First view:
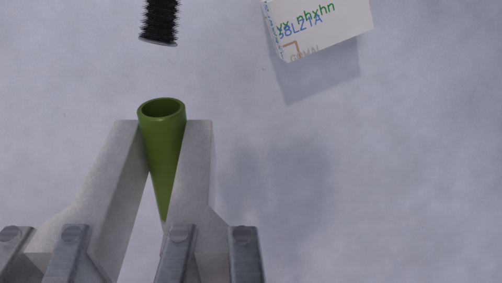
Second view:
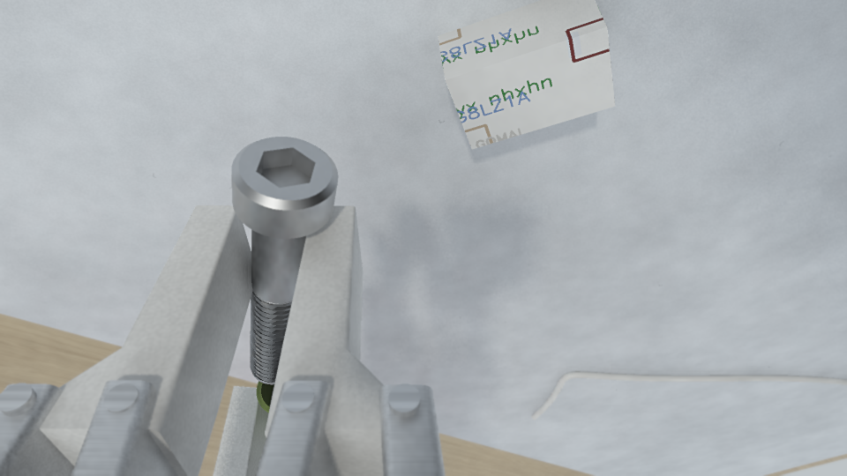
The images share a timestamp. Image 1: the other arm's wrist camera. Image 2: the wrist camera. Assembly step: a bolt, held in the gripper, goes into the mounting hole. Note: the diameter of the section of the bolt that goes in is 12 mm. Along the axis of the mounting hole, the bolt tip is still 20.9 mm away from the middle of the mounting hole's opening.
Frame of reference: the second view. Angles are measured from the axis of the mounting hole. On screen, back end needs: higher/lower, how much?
Lower, 15°
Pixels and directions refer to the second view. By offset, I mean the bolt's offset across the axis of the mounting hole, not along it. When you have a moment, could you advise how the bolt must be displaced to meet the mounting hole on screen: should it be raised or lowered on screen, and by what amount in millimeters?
Lowered, 2 mm
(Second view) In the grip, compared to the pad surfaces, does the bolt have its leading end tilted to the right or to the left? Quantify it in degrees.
Left, 13 deg
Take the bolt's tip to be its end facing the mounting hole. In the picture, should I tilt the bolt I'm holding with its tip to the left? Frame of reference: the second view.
No
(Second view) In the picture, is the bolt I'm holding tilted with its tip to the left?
Yes
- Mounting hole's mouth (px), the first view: [161, 107]
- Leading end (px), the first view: [157, 42]
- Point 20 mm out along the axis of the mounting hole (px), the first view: [150, 48]
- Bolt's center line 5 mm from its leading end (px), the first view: [159, 25]
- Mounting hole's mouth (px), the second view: [282, 388]
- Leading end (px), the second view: [272, 365]
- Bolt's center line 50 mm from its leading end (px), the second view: [280, 250]
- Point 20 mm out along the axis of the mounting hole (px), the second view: [265, 373]
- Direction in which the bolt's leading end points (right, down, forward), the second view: [-0.23, 0.63, 0.74]
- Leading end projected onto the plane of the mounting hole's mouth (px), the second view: [289, 381]
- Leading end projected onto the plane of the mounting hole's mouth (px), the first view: [167, 104]
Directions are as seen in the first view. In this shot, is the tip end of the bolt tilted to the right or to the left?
It's tilted to the left.
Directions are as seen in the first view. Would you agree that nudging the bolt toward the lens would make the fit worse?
No
